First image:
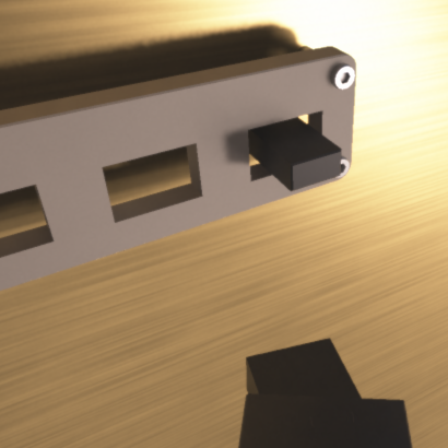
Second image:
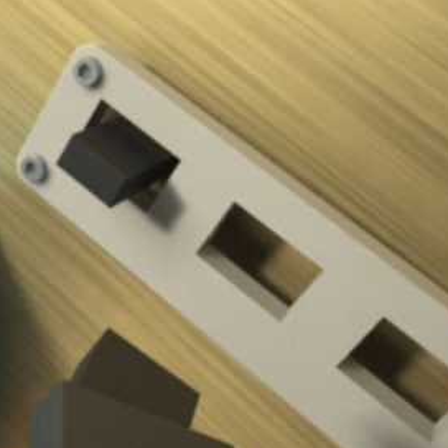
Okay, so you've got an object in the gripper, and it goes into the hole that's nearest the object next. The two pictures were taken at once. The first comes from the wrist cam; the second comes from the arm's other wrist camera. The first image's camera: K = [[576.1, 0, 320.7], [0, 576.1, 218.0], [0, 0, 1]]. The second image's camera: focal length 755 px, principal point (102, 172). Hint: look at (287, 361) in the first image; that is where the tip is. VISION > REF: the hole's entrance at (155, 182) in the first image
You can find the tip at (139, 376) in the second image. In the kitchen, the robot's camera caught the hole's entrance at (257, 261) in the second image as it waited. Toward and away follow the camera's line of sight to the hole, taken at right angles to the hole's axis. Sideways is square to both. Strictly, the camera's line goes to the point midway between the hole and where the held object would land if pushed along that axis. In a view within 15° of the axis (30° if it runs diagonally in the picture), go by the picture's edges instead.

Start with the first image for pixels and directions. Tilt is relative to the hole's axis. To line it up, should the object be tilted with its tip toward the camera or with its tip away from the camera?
Tilt it 5.9° with its tip toward the camera.

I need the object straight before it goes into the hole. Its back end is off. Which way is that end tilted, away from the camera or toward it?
Toward the camera.

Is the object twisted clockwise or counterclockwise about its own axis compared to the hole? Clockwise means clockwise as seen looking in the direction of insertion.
clockwise

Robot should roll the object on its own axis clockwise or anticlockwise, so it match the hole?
anticlockwise

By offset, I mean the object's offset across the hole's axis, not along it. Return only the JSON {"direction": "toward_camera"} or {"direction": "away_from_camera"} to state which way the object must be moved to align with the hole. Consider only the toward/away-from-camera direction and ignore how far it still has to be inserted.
{"direction": "toward_camera"}

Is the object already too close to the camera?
No
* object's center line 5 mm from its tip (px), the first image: (296, 383)
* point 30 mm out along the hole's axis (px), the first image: (207, 250)
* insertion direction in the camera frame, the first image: [-0.54, -0.50, 0.68]
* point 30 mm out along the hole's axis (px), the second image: (206, 319)
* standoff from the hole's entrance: 60 mm
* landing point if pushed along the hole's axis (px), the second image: (265, 240)
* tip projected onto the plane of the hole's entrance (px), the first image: (164, 198)

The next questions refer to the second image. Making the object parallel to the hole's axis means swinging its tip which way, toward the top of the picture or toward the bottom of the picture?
down
